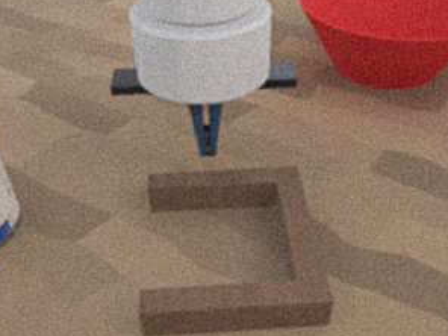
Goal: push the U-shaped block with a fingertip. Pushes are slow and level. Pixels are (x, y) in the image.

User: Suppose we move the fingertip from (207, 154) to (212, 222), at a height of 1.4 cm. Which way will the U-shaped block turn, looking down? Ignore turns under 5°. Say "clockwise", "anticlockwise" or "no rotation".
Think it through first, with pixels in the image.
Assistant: In the image, it goes mostly down.
The center of mass is at (250, 240). Projected to the push's height, it's at (250, 235).
The push's line passes left of the center of mass.
Pushing down, left of the center of mass, turns it counterclockwise.
Answer: anticlockwise
